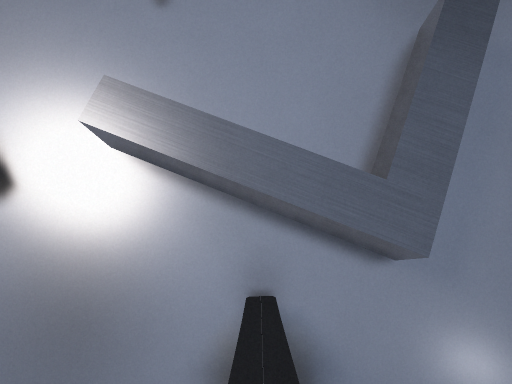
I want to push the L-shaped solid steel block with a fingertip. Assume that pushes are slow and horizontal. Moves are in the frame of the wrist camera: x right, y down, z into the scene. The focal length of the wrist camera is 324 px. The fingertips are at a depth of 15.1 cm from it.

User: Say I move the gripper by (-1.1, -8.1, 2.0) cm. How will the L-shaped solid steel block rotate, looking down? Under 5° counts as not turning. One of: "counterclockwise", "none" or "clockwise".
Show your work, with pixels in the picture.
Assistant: The push goes from (260, 299) to (240, 133).
In the picture, it goes mostly up.
The center of mass is at (328, 140).
The push's line passes left of the center of mass.
Pushing up, left of the center of mass, turns it clockwise.
Answer: clockwise
